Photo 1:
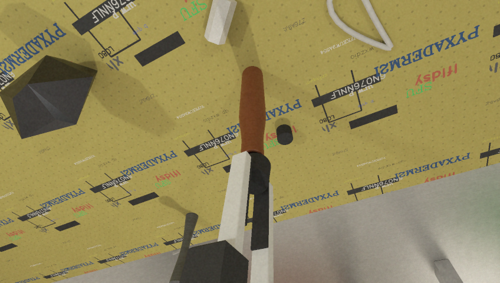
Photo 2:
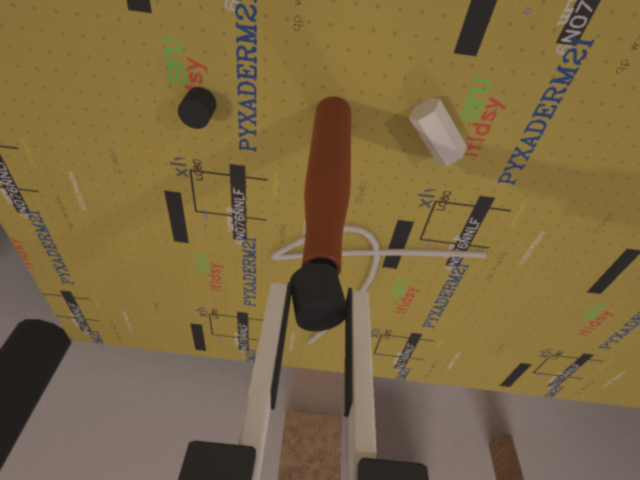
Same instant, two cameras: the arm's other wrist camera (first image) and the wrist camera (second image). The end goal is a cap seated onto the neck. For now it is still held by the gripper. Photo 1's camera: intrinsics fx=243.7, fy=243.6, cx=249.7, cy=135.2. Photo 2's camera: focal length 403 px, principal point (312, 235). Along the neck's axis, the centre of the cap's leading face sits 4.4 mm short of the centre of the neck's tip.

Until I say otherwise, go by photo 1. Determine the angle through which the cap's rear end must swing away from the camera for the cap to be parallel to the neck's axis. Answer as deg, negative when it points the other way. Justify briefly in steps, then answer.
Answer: Leading end at (256, 165)
10 mm back along its center line: (254, 174)
If it were straight, that would be at (256, 177)
The difference has a component of 2.4 px toward the camera
At about 1.18 px/mm, that's 2.4 / 1.18 = 2.0 mm
Its rear end leans asin(2.0 / 10) = 12° that way, so its leading end points away from the camera
Final answer: 12

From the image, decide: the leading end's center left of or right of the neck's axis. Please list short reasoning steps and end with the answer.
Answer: Leading end at (256, 165), neck at (252, 158)
Gap along the axis ≈ 4.4 mm
Pushed straight on, it lands at (256, 160)
Its miss has a component of 3.7 px right
Scale that way ≈ 1.59 px/mm
Offset = 3.7 / 1.59 = 2.3 mm
Final answer: Right

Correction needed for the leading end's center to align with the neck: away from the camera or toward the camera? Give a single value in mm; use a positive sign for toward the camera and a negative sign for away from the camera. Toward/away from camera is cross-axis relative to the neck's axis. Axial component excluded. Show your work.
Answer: Photo 1: leading end at (256, 165), neck at (252, 158)
Photo 2: leading end at (313, 279), neck at (321, 269)
Let g be the gap along the axis, d the offset away from photo 1's camera, and s the offset to the right in photo 1
s ≈ 2.3 mm
In photo 1 it looks 4.2 mm out along the axis: 0.68 g + 0.73 d - 0.01 s = 4.2
In photo 2 it looks 4.1 mm out along the axis: 0.75 g - 0.32 d + 0.58 s = 4.1
Solving: g = 4.4 mm, d = 1.7 mm
Final answer: 1.7

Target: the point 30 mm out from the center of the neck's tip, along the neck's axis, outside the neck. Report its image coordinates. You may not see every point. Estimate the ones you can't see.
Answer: (252, 197)

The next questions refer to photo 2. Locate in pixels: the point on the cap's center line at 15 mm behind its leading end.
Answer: (321, 312)

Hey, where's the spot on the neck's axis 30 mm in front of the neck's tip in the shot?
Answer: (315, 339)

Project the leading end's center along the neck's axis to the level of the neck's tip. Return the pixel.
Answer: (314, 270)

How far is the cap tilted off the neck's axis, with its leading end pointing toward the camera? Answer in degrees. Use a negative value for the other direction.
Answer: -1
